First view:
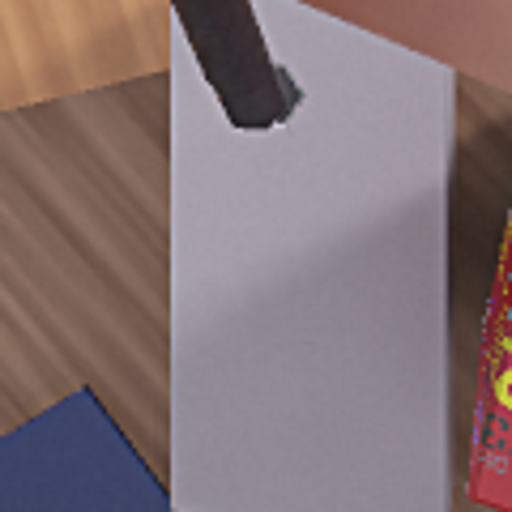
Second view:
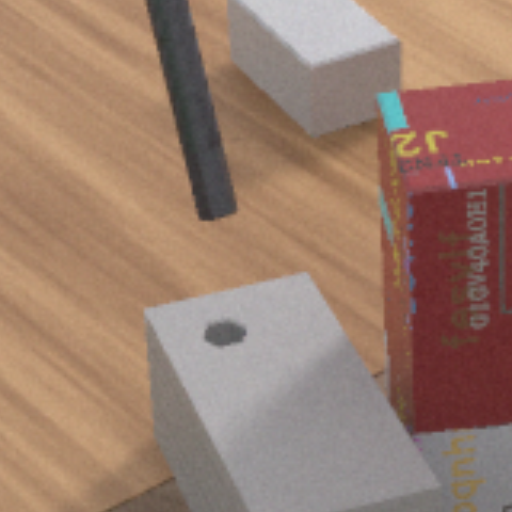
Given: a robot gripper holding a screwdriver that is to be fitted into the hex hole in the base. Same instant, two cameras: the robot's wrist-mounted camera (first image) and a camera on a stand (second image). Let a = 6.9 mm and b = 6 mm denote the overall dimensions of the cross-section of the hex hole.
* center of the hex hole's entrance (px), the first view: (265, 94)
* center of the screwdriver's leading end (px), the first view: (253, 105)
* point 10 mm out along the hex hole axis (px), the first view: (254, 107)
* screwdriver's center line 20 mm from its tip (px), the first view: (219, 22)
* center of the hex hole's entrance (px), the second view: (223, 332)
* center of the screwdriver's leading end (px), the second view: (219, 217)
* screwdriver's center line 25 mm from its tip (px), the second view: (178, 50)
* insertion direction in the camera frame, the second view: [0.06, 0.87, 0.49]
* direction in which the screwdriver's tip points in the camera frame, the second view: [0.24, 0.97, 0.04]
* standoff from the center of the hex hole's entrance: 19 mm
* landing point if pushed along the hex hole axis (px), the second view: (226, 325)
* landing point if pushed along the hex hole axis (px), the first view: (275, 79)
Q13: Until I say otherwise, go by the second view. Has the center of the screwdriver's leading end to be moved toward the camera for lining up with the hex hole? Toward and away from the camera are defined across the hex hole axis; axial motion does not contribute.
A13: yes
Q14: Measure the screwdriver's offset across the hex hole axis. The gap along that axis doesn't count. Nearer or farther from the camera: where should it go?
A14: nearer
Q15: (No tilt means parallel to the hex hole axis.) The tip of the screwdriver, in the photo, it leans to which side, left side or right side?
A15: right
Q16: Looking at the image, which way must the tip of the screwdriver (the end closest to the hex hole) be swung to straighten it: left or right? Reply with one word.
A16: left
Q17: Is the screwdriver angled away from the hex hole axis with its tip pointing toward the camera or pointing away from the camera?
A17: toward
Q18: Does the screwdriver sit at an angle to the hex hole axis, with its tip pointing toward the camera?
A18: yes
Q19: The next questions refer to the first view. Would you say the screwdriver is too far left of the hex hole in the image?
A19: No
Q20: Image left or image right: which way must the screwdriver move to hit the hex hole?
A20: Image left
